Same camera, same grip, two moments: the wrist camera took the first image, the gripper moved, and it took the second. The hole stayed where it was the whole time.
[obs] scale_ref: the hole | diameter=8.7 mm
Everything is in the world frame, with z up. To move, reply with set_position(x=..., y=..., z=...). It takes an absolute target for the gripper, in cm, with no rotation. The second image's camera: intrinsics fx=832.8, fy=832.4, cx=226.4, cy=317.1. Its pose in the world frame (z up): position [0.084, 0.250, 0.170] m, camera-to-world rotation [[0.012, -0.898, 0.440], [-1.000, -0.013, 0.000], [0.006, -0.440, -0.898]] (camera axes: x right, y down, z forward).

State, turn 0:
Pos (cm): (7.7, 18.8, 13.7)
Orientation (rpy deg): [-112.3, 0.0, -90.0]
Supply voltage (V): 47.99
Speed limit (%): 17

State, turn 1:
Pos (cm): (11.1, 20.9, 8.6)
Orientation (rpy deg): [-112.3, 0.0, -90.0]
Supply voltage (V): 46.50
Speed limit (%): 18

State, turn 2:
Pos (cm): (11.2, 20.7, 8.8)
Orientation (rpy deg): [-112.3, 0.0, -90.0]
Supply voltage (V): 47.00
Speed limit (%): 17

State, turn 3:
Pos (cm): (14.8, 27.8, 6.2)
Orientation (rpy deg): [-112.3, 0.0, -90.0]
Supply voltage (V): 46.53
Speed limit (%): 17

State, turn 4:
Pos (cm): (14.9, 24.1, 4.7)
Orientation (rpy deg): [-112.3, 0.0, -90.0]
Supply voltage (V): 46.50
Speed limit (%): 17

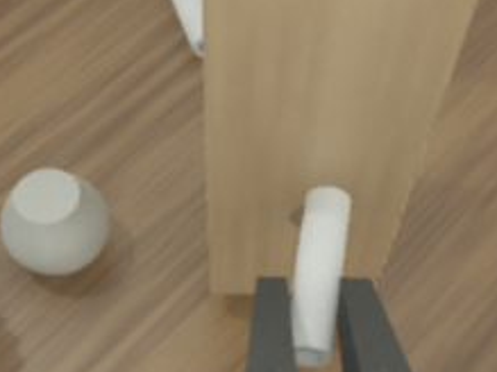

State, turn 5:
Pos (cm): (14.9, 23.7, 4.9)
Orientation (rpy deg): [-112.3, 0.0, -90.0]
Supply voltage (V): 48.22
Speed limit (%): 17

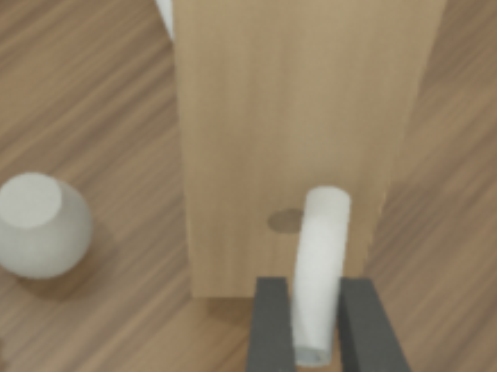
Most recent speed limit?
17%
